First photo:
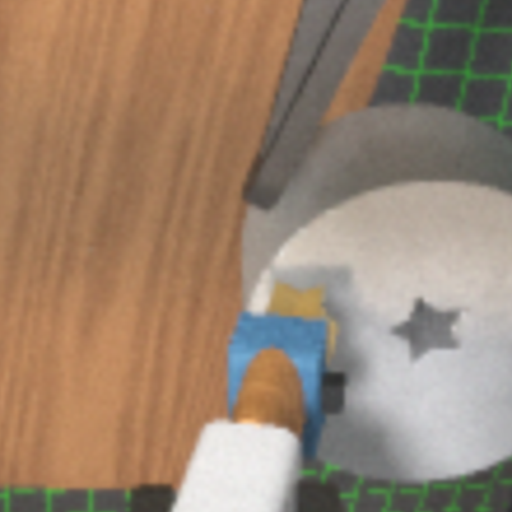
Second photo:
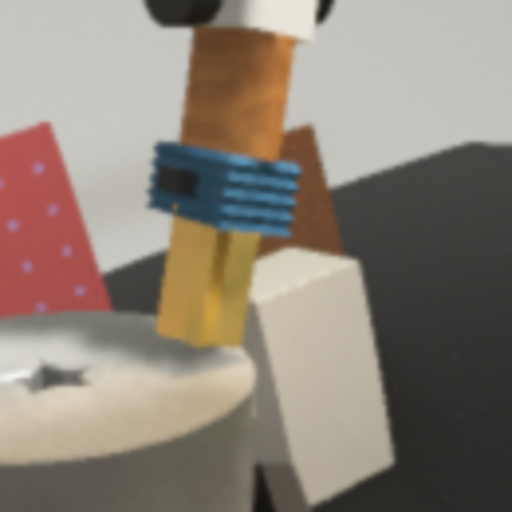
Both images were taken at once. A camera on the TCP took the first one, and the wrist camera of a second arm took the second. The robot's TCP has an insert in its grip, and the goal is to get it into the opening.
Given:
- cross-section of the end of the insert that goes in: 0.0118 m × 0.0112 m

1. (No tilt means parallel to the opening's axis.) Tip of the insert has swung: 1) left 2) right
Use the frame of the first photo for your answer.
2
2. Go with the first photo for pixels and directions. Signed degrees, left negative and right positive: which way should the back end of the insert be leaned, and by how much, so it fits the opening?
+10.4°
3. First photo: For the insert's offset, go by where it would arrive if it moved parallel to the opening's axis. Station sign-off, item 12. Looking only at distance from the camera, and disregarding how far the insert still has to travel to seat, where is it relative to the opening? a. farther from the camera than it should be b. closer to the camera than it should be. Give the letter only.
b
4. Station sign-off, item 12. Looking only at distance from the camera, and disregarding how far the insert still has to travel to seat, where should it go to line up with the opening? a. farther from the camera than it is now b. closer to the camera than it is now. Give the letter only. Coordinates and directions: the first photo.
a
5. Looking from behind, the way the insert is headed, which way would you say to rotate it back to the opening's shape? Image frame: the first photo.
Clockwise.
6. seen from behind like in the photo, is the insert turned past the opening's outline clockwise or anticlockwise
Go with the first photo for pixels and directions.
anticlockwise
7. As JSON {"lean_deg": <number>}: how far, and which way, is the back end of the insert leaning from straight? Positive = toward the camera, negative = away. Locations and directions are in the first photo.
{"lean_deg": 5.0}
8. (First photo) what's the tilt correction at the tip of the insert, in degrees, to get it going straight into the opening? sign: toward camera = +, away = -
+5.0°
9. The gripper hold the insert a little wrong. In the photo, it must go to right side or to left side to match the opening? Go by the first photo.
Right side
